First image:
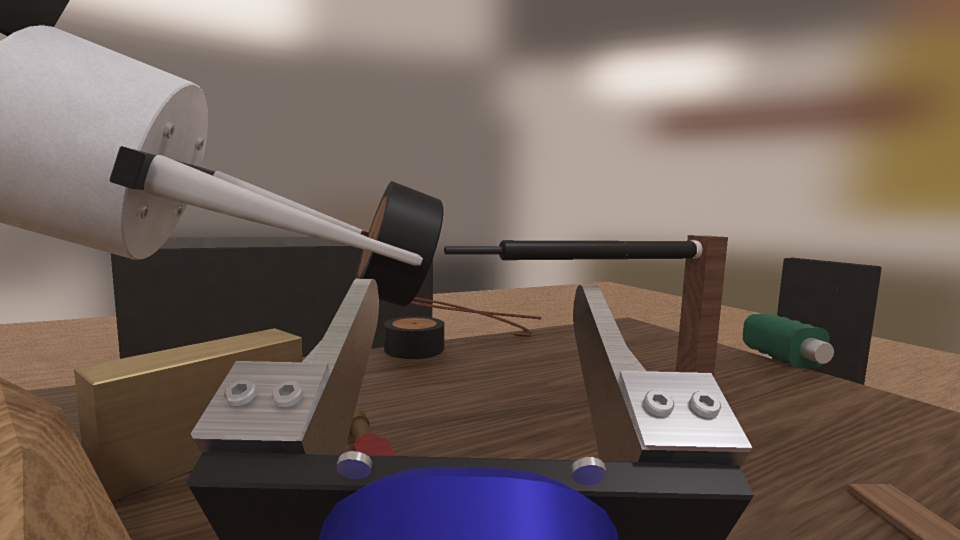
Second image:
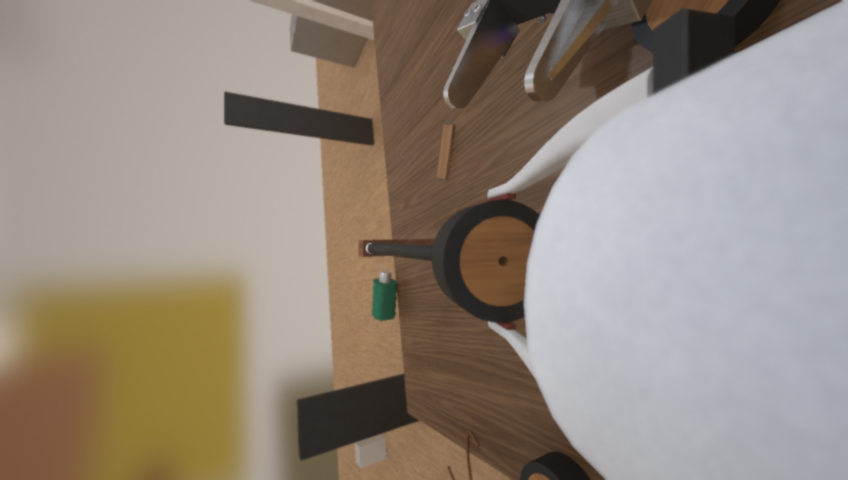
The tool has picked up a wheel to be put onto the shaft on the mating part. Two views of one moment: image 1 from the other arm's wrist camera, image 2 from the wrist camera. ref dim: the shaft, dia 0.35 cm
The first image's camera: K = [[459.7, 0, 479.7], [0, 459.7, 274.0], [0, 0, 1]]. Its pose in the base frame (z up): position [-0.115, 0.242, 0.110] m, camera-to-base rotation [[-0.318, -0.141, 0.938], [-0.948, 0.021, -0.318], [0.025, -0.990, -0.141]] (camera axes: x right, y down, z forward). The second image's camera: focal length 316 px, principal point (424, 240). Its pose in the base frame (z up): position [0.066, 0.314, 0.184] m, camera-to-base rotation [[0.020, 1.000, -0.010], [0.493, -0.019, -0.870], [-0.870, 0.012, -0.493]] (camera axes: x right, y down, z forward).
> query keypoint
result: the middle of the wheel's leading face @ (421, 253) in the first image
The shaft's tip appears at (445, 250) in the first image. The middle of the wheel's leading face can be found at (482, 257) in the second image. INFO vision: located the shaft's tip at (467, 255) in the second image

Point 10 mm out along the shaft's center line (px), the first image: (421, 250)
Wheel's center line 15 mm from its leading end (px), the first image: (387, 241)
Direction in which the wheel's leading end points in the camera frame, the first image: [0.90, 0.30, 0.33]
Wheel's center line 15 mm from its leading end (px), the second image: (496, 260)
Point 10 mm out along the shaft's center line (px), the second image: (481, 256)
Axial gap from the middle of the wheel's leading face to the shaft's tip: 9.7 mm
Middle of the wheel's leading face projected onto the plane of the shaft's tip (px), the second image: (469, 256)
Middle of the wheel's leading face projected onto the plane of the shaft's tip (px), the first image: (444, 253)
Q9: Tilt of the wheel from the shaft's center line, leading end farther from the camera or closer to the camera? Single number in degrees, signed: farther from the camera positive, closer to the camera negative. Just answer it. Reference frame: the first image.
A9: 2
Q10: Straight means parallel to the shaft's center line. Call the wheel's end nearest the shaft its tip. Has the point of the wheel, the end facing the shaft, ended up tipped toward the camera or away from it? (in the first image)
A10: Away from it
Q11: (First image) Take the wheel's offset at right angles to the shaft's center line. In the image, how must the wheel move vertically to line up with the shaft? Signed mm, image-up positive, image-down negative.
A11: +1.1 mm
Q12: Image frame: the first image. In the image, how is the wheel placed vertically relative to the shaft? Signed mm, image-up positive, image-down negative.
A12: -1.1 mm
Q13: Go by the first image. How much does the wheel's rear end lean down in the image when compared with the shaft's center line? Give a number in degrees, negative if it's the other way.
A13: -19
